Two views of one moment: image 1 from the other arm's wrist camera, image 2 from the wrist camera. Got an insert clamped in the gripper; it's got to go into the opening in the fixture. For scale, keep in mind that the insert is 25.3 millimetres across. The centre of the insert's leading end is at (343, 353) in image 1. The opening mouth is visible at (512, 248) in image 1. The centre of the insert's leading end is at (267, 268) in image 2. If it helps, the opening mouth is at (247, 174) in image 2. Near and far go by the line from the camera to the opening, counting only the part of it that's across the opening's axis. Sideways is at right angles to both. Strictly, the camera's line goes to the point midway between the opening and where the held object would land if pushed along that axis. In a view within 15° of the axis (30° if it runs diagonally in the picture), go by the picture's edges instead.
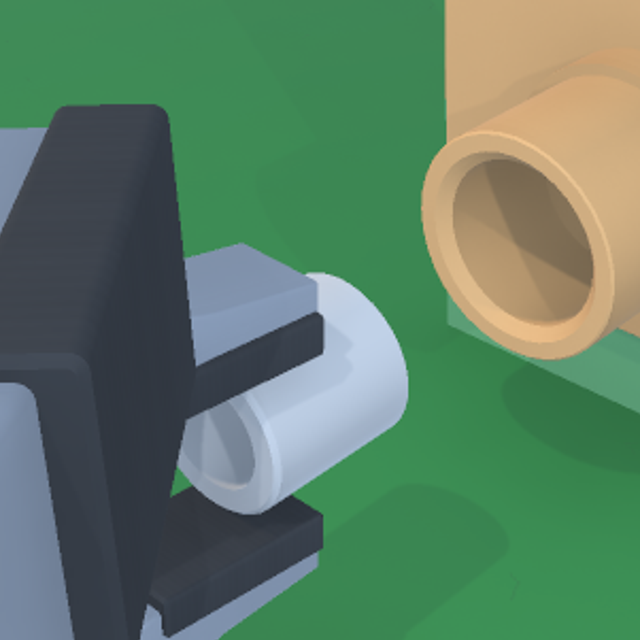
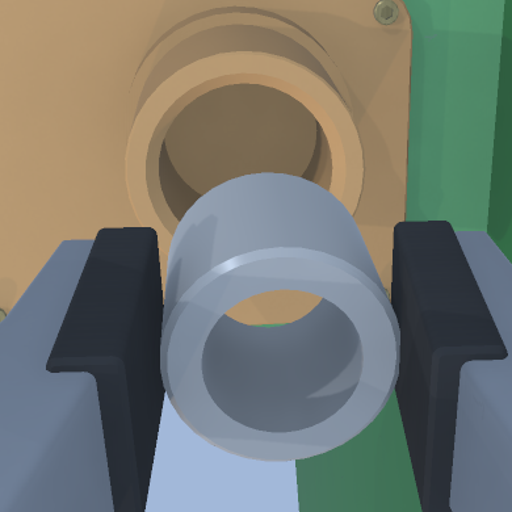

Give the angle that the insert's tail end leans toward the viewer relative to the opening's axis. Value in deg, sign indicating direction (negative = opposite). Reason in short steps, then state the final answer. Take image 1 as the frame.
If it were straight, the insert would be seen about 54° from end-on
It's seen about 54° from end-on
Its tail end leans 54 - 54 = 0°
So: 0
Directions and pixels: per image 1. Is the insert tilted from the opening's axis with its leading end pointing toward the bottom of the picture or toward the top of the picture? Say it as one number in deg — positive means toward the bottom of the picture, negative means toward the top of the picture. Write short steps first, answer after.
Leading end at (343, 353)
20 mm back along its center line: (241, 415)
If it were straight, that would be at (241, 415)
The difference has a component of 0.0 px toward the bottom of the picture
At about 7.33 px/mm, that's 0.0 / 7.33 = 0.0 mm
Its tail end leans asin(0.0 / 20) = 0° that way
So: 0
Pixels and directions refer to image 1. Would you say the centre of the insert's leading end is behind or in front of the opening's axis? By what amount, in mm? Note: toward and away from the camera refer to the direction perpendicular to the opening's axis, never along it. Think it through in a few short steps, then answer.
Image 1: leading end at (343, 353), opening at (512, 248)
Image 2: leading end at (267, 268), opening at (247, 174)
Let g be the gap along the axis, d the offset away from image 1's camera, and s the offset downward in image 1
s ≈ 0.1 mm
In image 1 it looks 28.7 mm out along the axis: 0.74 g + 0.67 d = 28.7
In image 2 it looks 0.9 mm across the axis (right is positive): 0.61 d + 0.79 s = 0.9
Solving: g = 37.6 mm, d = 1.3 mm
So: Behind, 1.3 mm
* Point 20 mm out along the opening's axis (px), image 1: (428, 300)
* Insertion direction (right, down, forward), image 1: [0.62, -0.40, 0.67]
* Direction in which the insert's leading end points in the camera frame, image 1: [0.62, -0.40, 0.67]
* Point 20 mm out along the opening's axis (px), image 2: (253, 215)
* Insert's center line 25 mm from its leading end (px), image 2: (282, 361)
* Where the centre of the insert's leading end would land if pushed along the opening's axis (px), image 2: (253, 179)
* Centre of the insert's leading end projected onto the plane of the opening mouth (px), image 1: (508, 252)
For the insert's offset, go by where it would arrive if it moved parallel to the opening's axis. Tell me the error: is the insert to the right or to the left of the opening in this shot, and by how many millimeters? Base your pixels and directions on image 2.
To the right, 0.9 millimeters
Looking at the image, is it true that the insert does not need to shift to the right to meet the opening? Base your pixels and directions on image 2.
Yes
